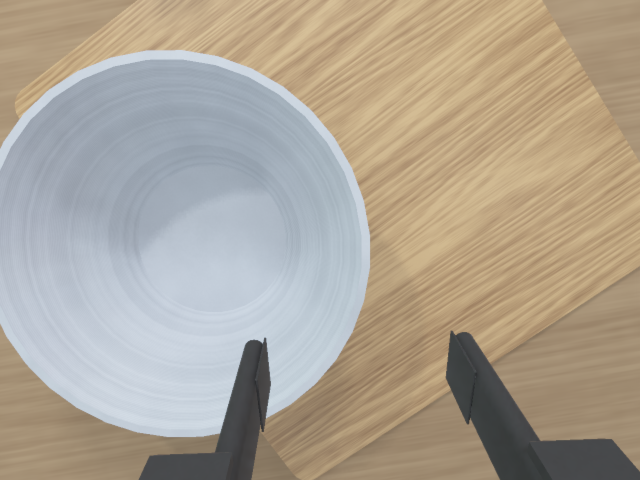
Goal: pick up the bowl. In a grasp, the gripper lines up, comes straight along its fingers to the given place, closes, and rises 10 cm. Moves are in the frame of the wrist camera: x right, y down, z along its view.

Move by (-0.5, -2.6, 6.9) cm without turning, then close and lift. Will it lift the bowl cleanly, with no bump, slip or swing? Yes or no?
No

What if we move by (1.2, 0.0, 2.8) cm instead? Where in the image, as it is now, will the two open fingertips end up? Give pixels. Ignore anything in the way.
(309, 337) and (453, 332)

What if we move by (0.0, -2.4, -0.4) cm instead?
(267, 283) and (452, 276)

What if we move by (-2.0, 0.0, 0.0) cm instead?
(202, 361) and (381, 354)

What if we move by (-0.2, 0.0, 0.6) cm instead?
(265, 355) and (436, 349)
